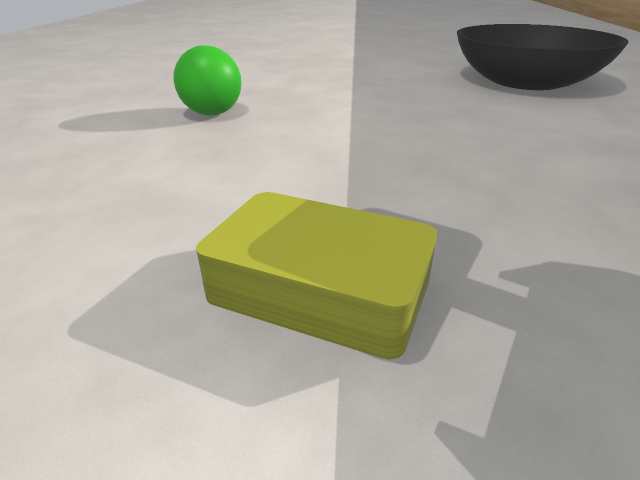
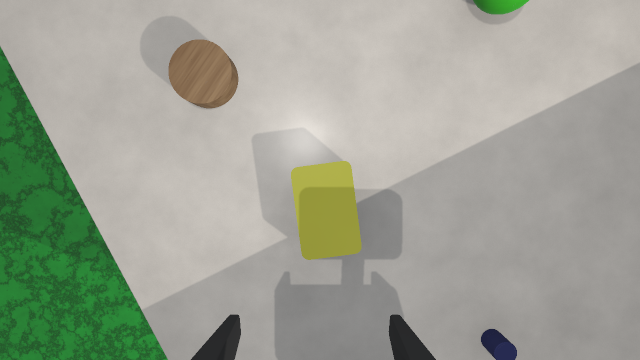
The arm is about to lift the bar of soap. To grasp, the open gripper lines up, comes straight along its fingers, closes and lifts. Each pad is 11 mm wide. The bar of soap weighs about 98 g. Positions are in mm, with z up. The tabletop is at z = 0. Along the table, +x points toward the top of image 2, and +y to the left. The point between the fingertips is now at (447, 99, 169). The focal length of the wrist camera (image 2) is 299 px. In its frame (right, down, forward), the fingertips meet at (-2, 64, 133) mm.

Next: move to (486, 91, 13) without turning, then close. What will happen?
It's held firmly, and lifts cleanly.
